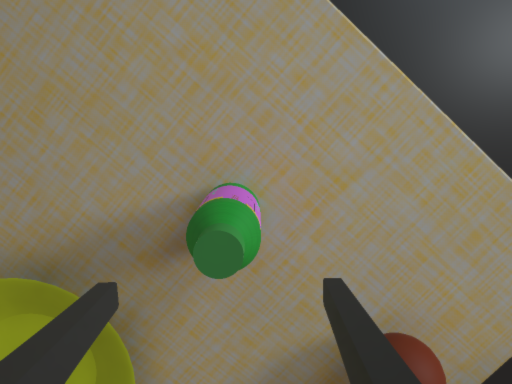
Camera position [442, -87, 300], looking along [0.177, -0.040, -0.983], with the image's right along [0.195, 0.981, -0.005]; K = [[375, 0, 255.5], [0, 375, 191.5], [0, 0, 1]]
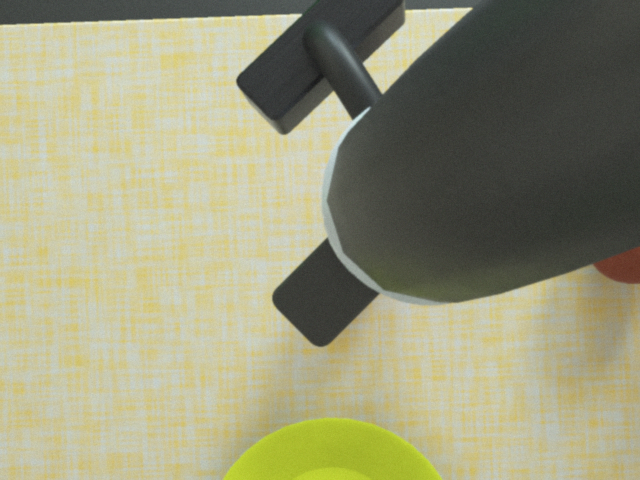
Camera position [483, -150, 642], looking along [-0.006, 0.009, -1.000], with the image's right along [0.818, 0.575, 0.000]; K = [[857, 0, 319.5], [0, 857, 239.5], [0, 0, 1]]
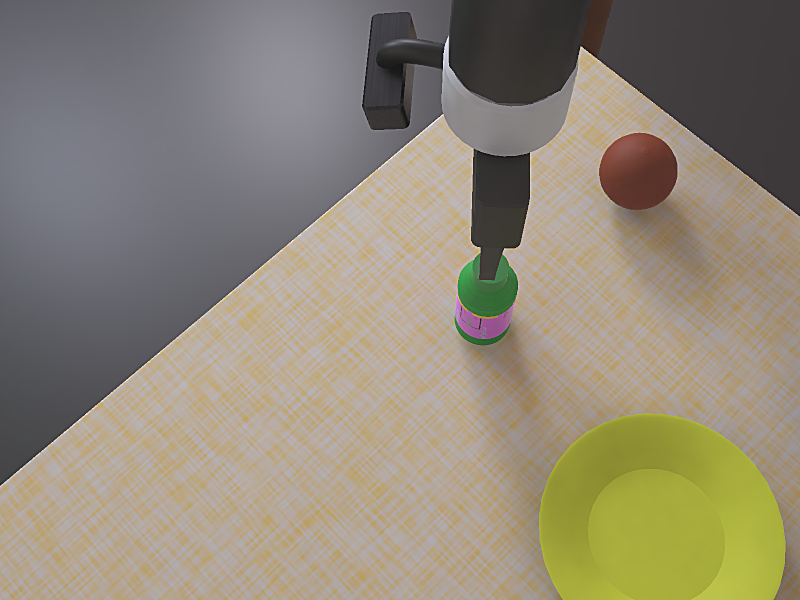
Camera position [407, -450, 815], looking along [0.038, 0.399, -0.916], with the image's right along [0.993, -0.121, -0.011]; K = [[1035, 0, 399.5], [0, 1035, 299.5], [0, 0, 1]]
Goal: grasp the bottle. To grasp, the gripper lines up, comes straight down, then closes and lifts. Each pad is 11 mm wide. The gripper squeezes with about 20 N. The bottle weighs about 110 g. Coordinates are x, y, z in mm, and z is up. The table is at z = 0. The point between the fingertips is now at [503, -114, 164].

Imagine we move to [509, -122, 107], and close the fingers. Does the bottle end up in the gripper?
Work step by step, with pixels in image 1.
Open fingertips: [145, 259] and [292, 256]
Their height above the table: 107 mm
Way in: clear.
Between the pads: nothing. They close 2 mm short of it.
Answer: No.
